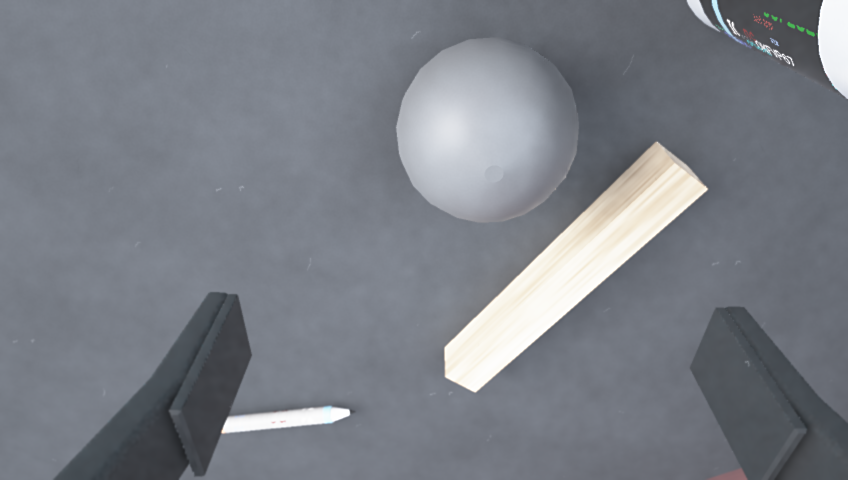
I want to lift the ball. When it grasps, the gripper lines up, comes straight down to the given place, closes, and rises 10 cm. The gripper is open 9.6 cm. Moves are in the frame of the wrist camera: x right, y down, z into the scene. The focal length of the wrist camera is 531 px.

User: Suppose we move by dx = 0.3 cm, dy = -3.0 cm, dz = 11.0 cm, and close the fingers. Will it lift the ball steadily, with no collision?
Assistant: No.

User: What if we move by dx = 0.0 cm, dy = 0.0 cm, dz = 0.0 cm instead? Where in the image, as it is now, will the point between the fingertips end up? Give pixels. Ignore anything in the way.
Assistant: (473, 331)
